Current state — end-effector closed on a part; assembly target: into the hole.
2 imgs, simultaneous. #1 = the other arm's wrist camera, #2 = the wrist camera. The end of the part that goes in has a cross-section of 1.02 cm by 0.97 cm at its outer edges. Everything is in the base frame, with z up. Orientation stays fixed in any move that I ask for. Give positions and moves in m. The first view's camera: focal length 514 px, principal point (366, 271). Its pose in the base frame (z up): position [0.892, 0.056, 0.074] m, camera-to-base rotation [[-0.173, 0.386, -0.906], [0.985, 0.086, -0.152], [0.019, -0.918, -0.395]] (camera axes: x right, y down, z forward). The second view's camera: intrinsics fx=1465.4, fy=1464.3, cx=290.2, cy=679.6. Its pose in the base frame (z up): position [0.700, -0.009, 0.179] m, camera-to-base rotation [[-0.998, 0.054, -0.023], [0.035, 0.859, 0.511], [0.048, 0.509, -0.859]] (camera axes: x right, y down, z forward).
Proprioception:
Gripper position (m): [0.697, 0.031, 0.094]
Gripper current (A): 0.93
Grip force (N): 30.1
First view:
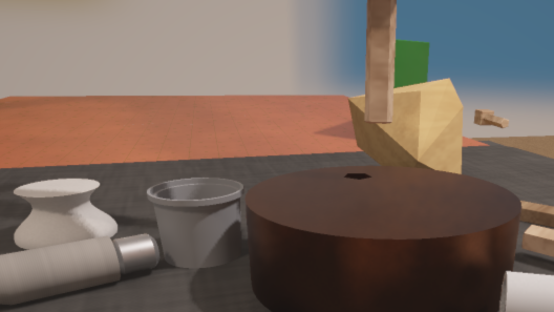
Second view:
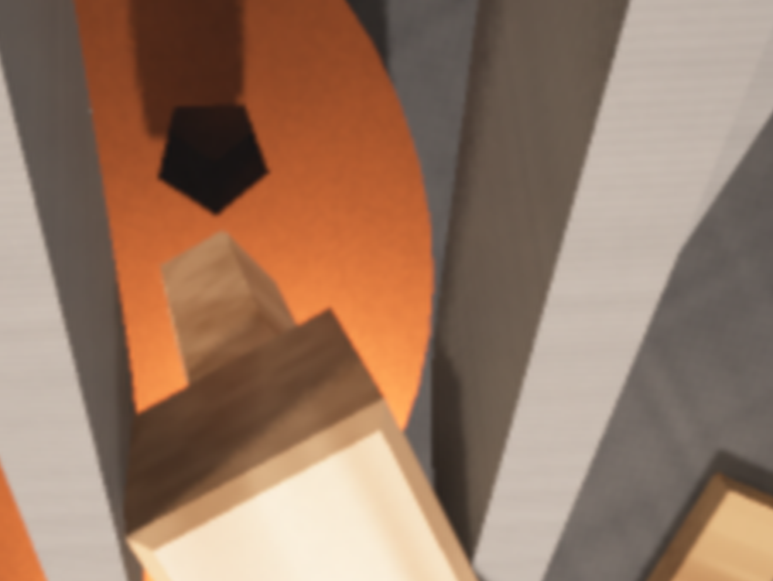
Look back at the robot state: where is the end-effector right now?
[0.697, 0.031, 0.094]
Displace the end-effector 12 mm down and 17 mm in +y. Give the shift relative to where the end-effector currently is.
[0.000, 0.017, -0.012]
